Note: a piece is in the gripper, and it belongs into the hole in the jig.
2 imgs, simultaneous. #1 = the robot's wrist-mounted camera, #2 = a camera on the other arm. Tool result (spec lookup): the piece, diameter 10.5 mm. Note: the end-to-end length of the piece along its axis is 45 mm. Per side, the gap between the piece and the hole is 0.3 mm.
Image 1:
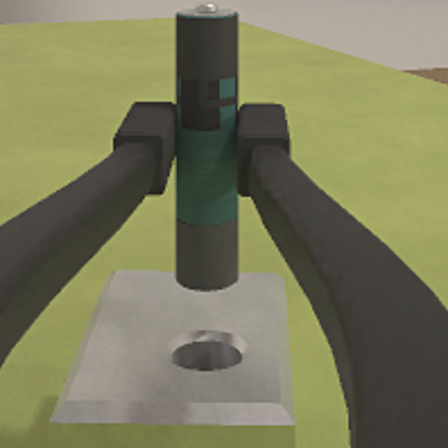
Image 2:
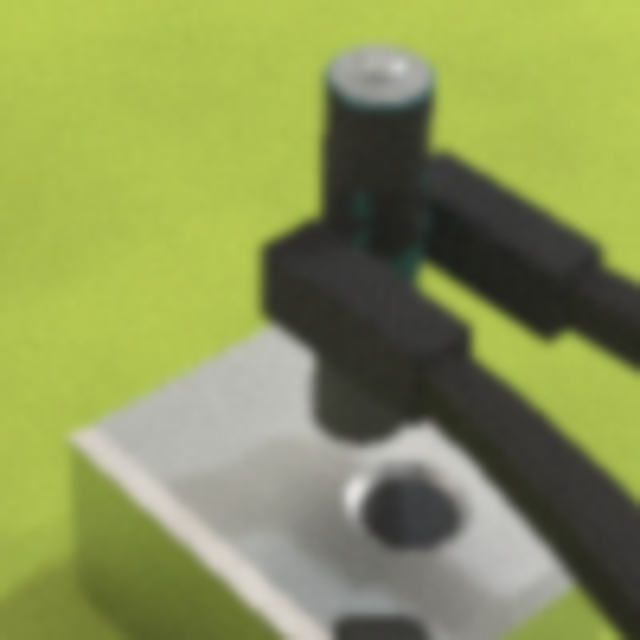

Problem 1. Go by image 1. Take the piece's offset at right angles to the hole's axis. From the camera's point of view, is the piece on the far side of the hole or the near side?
The far side
